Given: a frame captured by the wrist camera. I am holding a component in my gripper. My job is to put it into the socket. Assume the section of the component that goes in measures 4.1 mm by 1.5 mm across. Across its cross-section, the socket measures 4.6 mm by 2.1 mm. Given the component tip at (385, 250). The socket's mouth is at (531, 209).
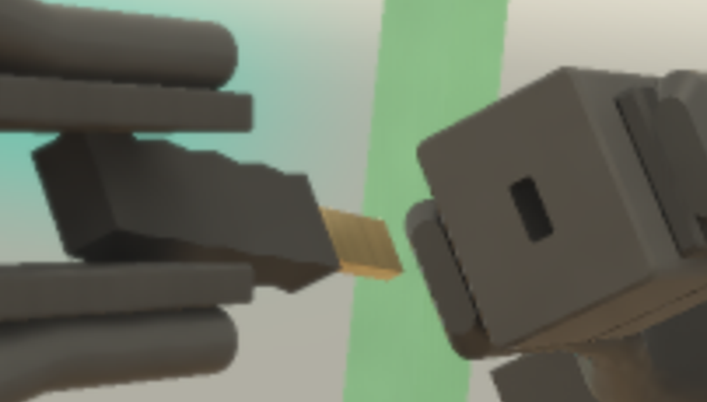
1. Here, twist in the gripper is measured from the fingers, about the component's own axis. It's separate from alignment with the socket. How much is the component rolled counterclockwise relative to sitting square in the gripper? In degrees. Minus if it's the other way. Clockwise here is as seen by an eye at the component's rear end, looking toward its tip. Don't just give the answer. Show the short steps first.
Across its tip, its midline runs from (375, 224) to (396, 277)
Square in the fingers, that would run from (387, 221) to (384, 279)
So it's rolled about 25° counterclockwise
Answer: 25
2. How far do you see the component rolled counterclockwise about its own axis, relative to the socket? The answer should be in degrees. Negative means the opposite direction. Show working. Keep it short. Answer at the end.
Across its tip, its midline runs from (375, 224) to (396, 277)
Matched to the socket, that would run from (376, 224) to (395, 277)
So it's rolled about 1° counterclockwise
Answer: 1
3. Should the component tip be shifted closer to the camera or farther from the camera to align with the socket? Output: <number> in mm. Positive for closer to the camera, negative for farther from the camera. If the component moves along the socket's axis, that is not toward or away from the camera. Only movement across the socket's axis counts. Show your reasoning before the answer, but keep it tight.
Tip at (385, 250), socket at (531, 209)
Gap along the axis ≈ 9.1 mm
Pushed straight in, it lands at (446, 248)
Its miss has a component of 85.6 px farther from the camera
Scale that way ≈ 12.48 px/mm
Offset = 85.6 / 12.48 = 6.9 mm
Answer: 6.9
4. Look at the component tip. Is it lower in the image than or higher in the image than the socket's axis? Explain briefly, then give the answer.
Tip at (385, 250), socket at (531, 209)
Gap along the axis ≈ 9.1 mm
Pushed straight in, it lands at (446, 248)
Its miss has a component of 37.1 px down in the image
Scale that way ≈ 13.89 px/mm
Offset = 37.1 / 13.89 = 2.7 mm
Answer: lower
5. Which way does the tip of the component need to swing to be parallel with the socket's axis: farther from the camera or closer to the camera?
closer
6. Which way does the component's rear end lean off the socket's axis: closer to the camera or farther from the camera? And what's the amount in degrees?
closer, 4 degrees
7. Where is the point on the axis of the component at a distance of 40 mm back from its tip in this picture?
(81, 191)
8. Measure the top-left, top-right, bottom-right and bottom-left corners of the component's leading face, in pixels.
(366, 228), (384, 219), (405, 272), (387, 281)
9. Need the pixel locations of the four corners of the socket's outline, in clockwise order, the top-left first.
(507, 185), (531, 173), (555, 233), (531, 245)
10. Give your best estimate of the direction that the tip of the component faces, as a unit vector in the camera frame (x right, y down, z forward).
[0.43, 0.08, 0.90]
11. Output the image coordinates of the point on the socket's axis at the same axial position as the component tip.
(473, 209)
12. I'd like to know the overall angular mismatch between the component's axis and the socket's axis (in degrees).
7 degrees
